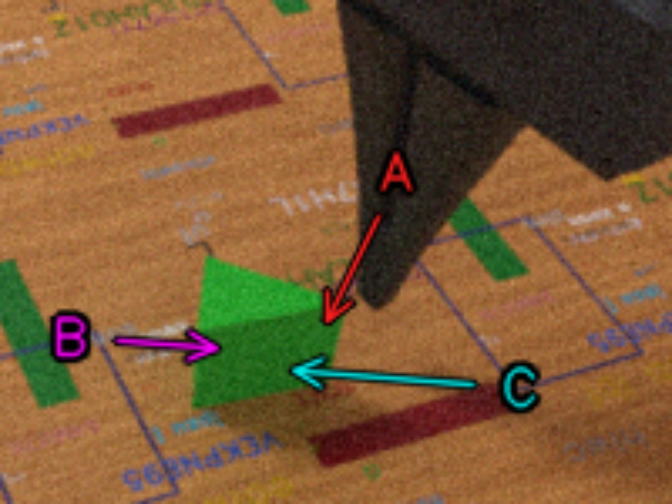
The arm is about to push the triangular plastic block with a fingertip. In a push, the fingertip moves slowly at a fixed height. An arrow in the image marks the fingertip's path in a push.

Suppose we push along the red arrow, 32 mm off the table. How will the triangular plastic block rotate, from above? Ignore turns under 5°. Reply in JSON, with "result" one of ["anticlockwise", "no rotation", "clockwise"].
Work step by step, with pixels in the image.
The push goes from (379, 215) to (327, 320).
In the image, it goes mostly down.
The center of mass is at (244, 337). Projected to the push's height, it's at (250, 305).
The push's line passes right of the center of mass.
Pushing down, right of the center of mass, turns it clockwise.
Answer: {"result": "clockwise"}
